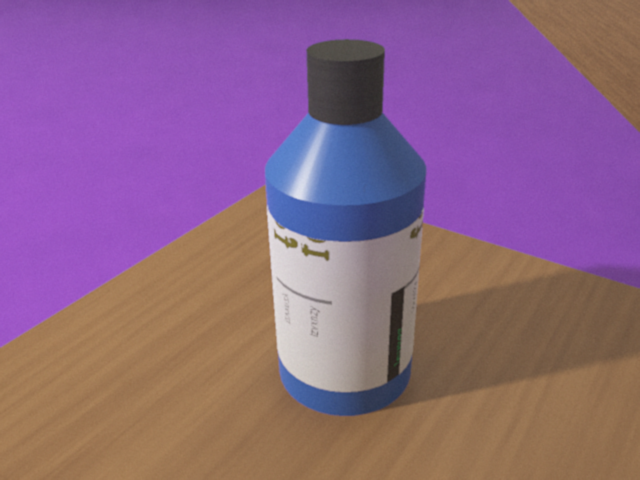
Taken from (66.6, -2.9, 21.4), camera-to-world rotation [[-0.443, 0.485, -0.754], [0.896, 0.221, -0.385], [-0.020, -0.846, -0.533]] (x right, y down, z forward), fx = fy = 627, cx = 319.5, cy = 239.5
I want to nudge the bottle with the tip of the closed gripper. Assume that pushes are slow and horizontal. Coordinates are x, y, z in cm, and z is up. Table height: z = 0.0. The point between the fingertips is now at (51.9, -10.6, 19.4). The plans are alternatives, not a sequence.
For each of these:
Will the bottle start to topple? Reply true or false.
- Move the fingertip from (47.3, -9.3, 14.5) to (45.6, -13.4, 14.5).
true
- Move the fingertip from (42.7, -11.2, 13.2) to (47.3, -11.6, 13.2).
true
